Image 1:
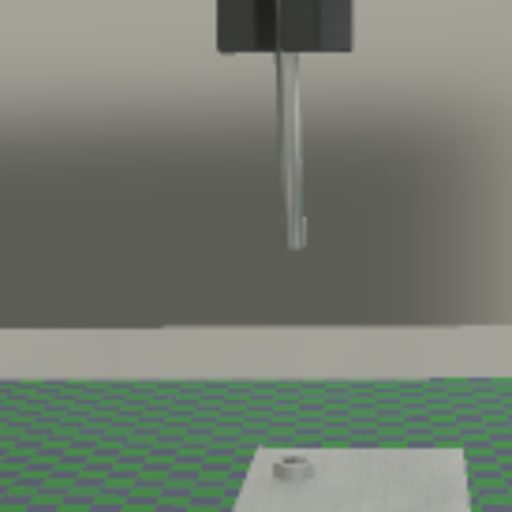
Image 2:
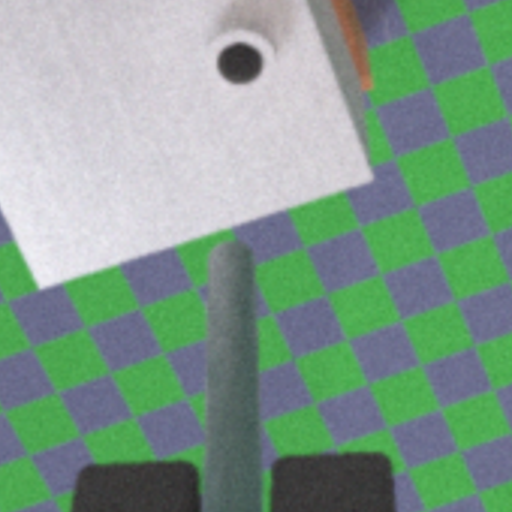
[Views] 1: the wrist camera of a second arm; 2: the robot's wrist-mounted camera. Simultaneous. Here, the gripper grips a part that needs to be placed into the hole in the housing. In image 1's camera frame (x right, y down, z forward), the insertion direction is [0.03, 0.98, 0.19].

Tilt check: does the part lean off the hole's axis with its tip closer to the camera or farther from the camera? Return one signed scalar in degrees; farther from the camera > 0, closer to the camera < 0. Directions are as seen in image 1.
-1
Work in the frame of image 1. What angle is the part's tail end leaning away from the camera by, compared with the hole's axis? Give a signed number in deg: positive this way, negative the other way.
1
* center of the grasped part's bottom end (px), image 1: (293, 247)
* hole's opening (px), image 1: (294, 460)
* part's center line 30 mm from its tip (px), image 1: (287, 88)
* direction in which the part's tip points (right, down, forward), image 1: [0.04, 0.99, 0.17]
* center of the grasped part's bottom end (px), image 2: (231, 261)
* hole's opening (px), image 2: (240, 63)
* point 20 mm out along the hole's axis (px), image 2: (237, 145)
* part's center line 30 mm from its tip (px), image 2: (233, 488)
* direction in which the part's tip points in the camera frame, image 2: [-0.10, -0.37, 0.92]
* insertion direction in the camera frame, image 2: [-0.07, -0.36, 0.93]
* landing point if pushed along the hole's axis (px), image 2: (239, 66)
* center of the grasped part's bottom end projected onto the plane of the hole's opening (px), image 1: (295, 459)
